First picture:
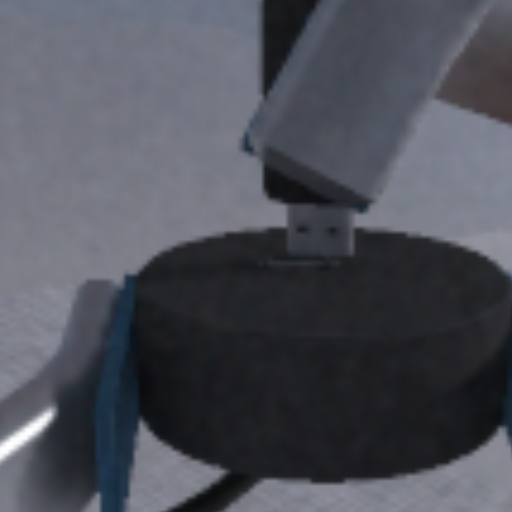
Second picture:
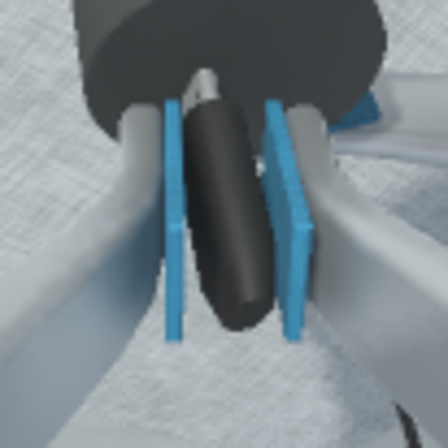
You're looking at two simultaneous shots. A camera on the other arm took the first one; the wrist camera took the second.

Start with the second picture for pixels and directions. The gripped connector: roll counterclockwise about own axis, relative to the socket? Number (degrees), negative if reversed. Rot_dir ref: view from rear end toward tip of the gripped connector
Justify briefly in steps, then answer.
Across its tip, its midline runs from (188, 85) to (205, 86)
Matched to the socket, that would run from (188, 86) to (205, 84)
So it's rolled about 18° clockwise
Final answer: -18
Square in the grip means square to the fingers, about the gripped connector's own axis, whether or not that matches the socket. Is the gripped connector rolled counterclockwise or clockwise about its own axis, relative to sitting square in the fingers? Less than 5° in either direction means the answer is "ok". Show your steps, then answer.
Across its tip, its midline runs from (188, 85) to (205, 86)
Square in the fingers, that would run from (188, 86) to (205, 84)
So it's rolled about 18° clockwise
Final answer: Clockwise
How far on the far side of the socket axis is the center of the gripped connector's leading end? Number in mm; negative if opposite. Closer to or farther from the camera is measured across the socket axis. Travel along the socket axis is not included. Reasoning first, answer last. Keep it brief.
The second picture: tip at (196, 85), socket at (206, 92)
The first picture: tip at (320, 253), socket at (298, 263)
Let g be the gap along the axis, d the offset away from the second picture's camera, and s the offset to the right in the second picture
s ≈ -1.1 mm
In the second picture it looks -1.3 mm out along the axis: 0.8 g + 0.61 d = -1.3
In the first picture it looks 2.6 mm across the axis (right is positive): -0.98 d + 0.22 s = 2.6
Solving: g = 0.6 mm, d = -2.9 mm
Final answer: -2.9
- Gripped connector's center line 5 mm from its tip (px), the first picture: (319, 213)
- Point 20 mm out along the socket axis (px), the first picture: (299, 97)
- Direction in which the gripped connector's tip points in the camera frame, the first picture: [0.02, 0.98, 0.22]
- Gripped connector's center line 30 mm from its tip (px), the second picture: (239, 273)
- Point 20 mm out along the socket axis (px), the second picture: (233, 209)
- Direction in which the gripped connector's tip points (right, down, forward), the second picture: [-0.16, -0.74, 0.66]
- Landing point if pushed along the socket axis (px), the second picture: (196, 82)
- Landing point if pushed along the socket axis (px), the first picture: (320, 259)
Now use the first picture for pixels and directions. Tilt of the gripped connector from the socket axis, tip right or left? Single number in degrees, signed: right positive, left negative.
1
